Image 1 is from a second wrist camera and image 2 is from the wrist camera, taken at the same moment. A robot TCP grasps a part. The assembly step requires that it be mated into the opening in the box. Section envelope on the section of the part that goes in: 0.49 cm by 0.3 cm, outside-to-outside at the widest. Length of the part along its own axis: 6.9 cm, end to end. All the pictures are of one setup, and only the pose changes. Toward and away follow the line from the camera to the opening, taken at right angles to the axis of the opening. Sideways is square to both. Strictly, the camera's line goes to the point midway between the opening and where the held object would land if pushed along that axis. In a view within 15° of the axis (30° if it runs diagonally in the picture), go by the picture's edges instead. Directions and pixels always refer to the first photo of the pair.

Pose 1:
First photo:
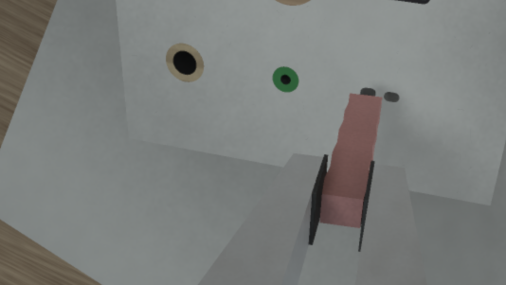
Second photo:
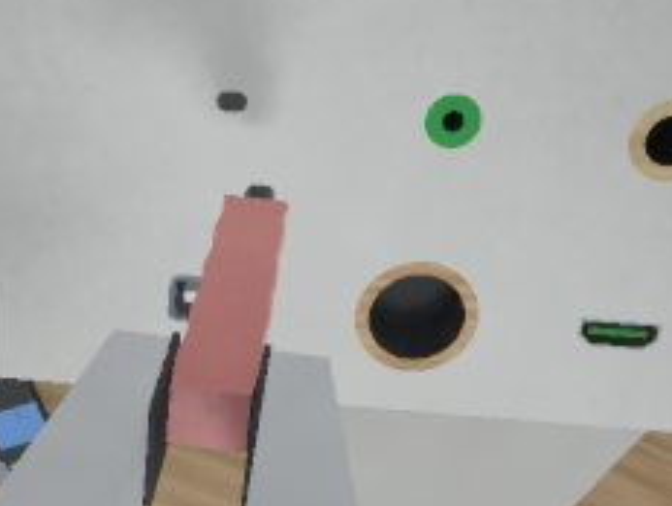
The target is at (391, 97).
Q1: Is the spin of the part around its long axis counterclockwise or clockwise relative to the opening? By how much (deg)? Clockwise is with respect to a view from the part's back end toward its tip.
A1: 0°
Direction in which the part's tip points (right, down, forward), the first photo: [0.11, -0.46, 0.88]

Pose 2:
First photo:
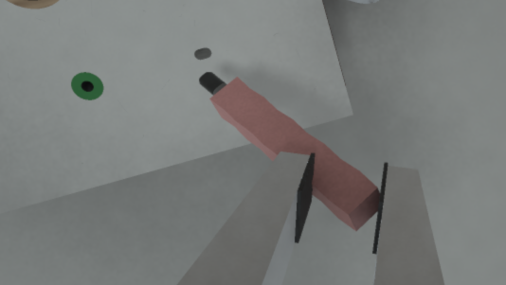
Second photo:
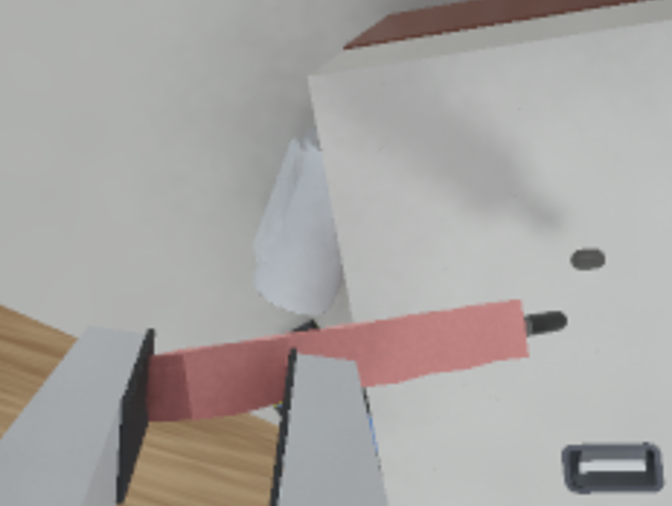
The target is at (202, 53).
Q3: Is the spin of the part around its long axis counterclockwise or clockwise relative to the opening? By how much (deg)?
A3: 9° counterclockwise
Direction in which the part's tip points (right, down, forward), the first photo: [-0.66, -0.50, 0.57]

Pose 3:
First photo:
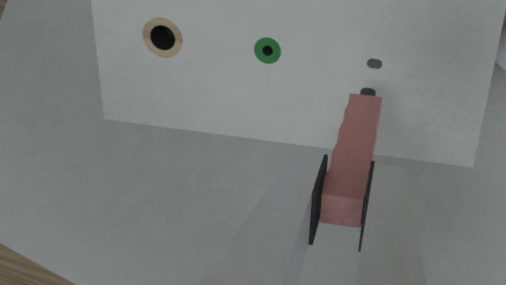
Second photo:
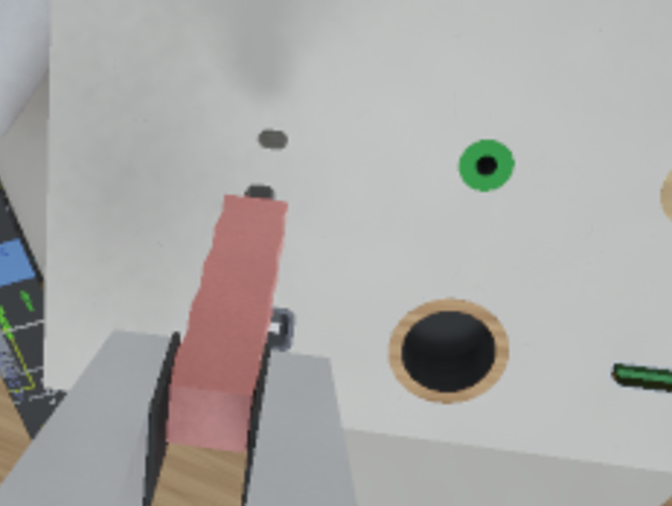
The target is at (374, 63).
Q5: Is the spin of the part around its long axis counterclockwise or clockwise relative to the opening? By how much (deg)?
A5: 0°
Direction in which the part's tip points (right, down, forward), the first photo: [0.11, -0.46, 0.88]

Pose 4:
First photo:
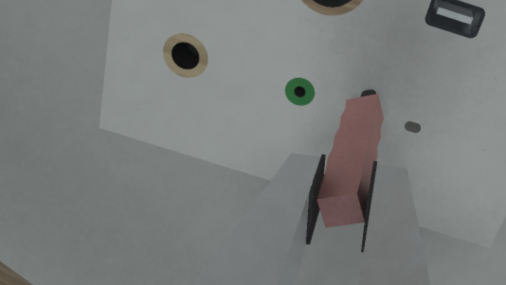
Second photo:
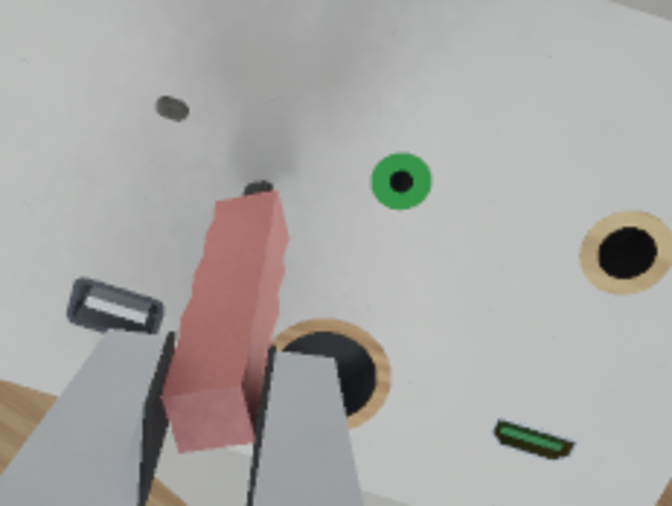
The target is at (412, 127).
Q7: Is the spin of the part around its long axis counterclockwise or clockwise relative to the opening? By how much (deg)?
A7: 30° counterclockwise
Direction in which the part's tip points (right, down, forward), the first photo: [0.11, -0.45, 0.88]

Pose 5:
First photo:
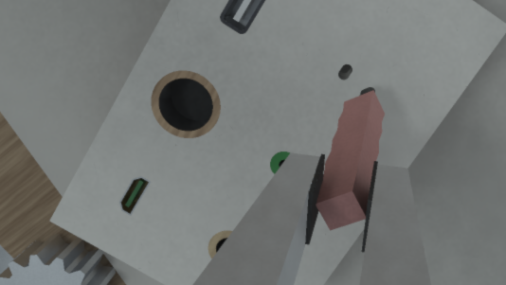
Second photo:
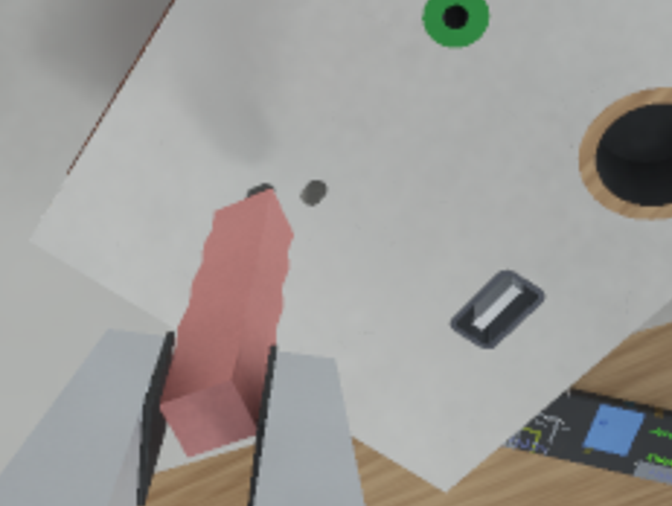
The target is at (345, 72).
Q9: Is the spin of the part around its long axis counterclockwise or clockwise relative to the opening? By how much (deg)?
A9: 32° clockwise
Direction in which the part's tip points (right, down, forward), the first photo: [0.11, -0.46, 0.88]

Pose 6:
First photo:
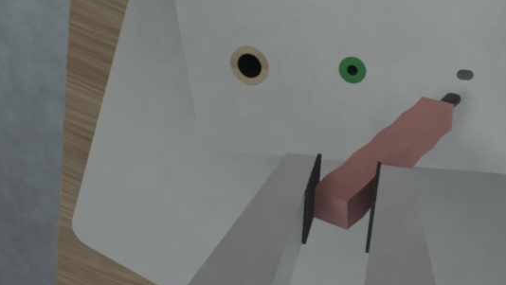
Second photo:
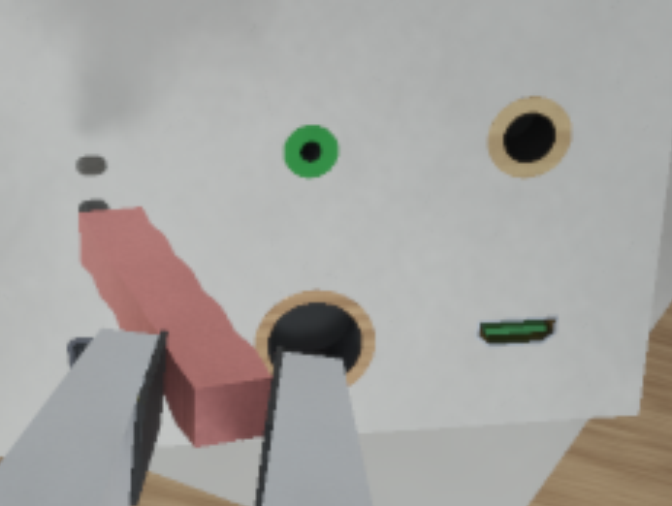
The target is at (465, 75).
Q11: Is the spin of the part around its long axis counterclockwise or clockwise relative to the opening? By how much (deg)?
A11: 4° clockwise
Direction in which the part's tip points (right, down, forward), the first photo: [0.52, -0.42, 0.74]
